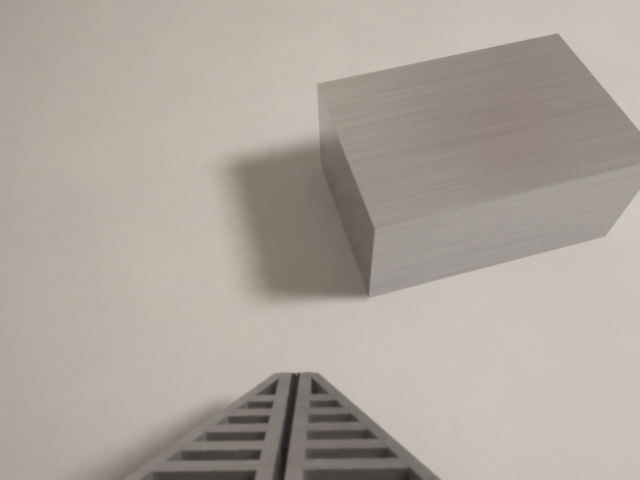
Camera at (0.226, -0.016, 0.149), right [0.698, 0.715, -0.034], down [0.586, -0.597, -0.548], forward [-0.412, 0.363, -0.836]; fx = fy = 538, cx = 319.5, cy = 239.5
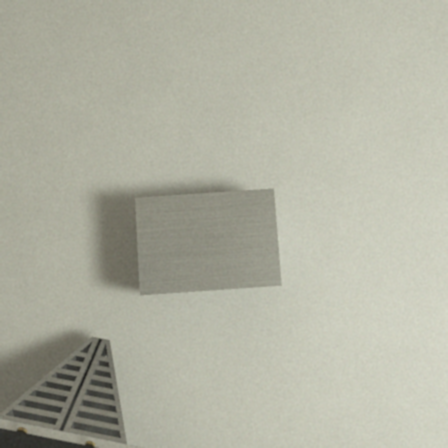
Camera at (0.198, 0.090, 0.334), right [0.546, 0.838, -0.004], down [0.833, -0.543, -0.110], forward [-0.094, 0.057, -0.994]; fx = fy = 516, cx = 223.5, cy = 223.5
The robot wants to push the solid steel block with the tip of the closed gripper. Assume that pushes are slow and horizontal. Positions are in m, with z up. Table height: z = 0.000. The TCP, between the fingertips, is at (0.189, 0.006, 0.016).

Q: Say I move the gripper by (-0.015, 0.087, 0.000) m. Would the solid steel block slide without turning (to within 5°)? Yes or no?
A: No
